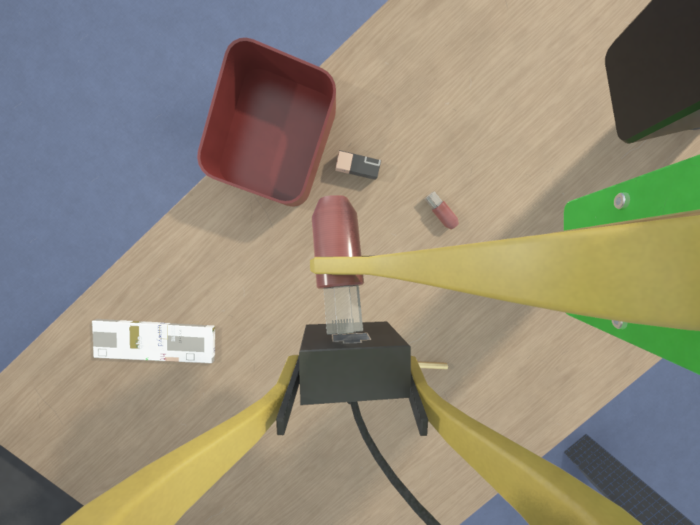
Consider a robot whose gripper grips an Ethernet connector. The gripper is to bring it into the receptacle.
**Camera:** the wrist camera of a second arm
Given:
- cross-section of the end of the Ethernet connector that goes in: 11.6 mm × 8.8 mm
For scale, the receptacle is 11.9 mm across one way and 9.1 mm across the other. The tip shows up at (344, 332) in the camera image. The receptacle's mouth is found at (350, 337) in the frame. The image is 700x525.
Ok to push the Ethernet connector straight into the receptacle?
Not yet. Tilt the Ethernet connector's rear end 4° right and 11° toward the camera, pivoting on its tip. Shift the Ethernet connector 2.1 mm right and 1.1 mm away from the camera. Then guide it straight in.

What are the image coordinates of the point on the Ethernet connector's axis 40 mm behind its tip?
(334, 216)

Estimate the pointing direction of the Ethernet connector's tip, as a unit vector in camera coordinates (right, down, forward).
[0.09, 0.98, -0.15]

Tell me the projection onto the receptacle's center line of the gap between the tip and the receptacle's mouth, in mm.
2.1 mm

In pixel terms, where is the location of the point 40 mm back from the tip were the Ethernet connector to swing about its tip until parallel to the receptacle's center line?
(342, 210)

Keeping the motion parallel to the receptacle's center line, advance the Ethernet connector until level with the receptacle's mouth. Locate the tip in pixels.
(344, 338)

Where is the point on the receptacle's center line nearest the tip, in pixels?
(350, 331)

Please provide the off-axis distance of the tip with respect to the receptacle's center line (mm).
2.4 mm
